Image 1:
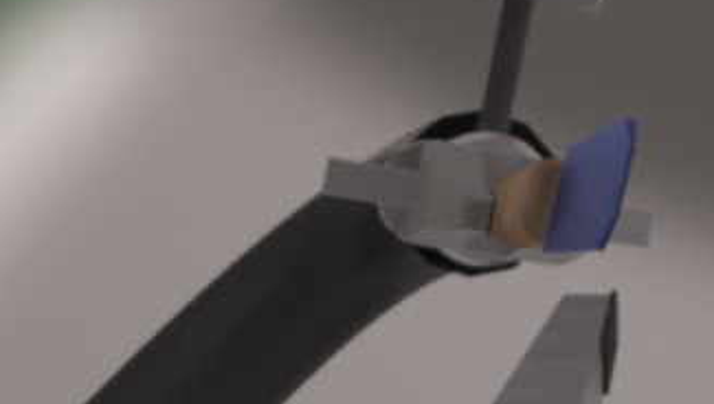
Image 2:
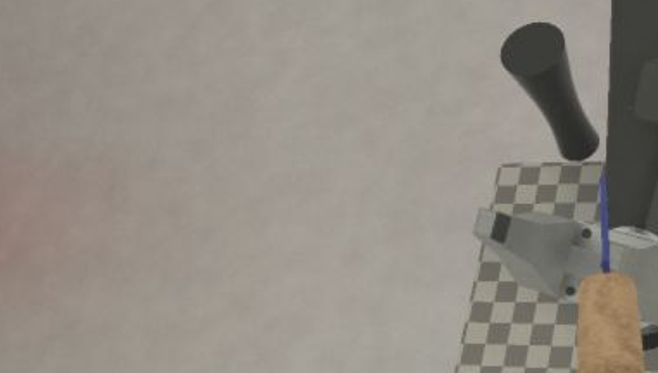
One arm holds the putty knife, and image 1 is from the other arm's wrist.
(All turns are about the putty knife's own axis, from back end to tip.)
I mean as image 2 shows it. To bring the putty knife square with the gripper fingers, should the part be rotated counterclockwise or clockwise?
Clockwise

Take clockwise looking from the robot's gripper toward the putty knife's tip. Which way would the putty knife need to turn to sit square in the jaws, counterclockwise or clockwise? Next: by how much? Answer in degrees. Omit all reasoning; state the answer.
Clockwise, 4 deg

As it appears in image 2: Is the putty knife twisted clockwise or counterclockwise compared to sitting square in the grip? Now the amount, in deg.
Counterclockwise, 4 deg
